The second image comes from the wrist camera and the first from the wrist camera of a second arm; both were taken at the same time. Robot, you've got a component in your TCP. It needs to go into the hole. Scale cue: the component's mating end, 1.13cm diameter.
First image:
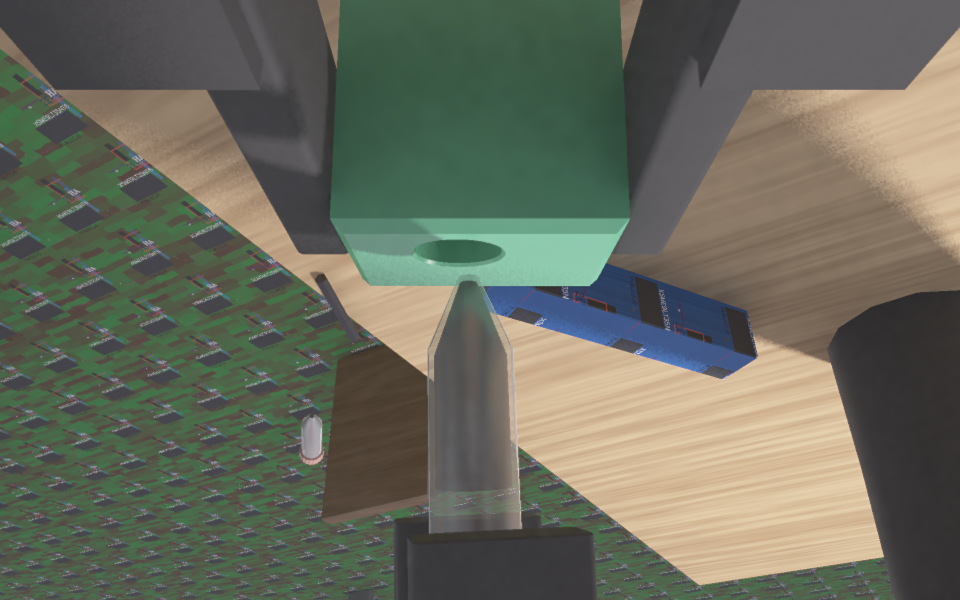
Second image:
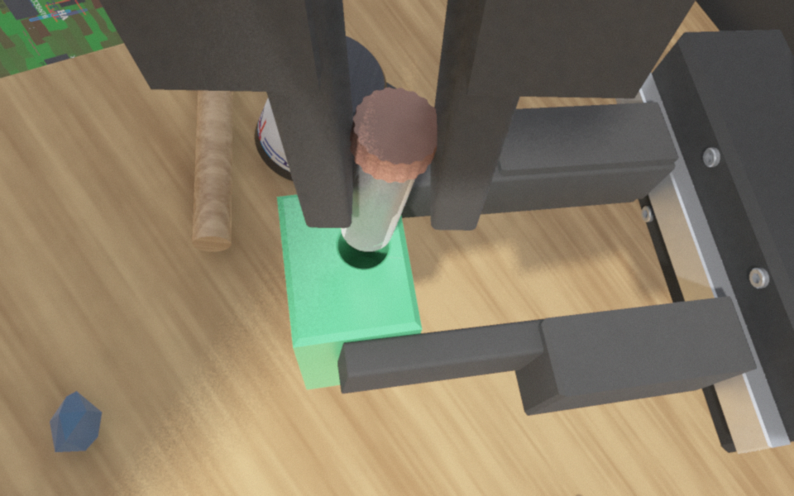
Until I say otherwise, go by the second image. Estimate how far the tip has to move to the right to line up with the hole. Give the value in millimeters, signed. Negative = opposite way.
0

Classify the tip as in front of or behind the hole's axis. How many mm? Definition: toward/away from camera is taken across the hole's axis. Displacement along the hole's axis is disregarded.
In front, 1 mm

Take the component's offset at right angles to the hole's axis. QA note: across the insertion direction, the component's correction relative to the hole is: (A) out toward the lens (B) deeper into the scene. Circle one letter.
B

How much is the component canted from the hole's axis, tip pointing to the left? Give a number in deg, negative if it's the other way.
6

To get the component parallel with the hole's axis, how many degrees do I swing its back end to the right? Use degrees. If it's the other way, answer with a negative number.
-6

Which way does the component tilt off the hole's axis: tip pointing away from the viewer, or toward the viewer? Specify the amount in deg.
Away, 1 deg

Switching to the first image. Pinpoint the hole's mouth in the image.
[458, 253]

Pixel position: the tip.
[468, 277]

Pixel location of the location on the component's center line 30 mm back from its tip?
[474, 506]

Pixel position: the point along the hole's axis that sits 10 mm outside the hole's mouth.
[457, 326]

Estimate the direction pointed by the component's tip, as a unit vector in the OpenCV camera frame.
[-0.03, -0.94, 0.33]

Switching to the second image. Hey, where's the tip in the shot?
[361, 244]

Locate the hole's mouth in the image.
[363, 244]

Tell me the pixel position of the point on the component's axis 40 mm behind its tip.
[388, 156]

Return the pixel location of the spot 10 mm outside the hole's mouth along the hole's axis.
[364, 226]

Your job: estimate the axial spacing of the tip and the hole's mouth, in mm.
3 mm

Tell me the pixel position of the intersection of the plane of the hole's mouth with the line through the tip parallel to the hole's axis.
[361, 250]

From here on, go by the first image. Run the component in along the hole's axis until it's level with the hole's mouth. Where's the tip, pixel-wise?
[468, 255]
